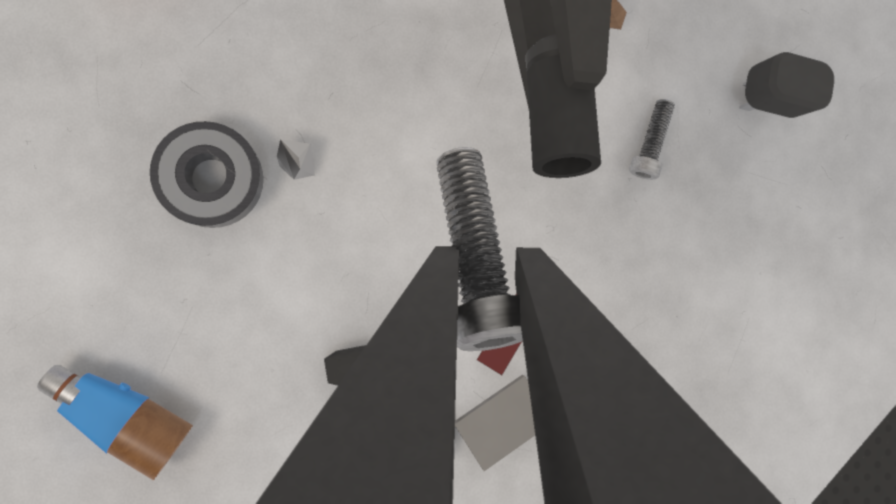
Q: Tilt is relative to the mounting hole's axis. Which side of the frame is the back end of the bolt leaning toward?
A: Right
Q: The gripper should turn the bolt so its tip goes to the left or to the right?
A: So the tip goes to the right.
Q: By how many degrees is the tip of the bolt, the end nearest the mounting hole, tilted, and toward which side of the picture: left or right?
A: 9° to the left
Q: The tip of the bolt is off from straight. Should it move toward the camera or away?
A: toward
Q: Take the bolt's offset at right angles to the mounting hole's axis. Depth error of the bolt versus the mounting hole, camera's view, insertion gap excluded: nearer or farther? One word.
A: nearer
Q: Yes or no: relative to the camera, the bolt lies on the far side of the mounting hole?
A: No
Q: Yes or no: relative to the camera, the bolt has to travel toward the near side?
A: No
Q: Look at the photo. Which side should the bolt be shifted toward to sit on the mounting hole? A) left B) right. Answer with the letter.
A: B
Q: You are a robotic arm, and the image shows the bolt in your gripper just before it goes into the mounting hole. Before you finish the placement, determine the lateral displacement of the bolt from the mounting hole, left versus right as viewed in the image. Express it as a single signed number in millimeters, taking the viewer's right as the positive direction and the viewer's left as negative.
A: -23.3 mm
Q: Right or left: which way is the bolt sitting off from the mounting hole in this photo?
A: left
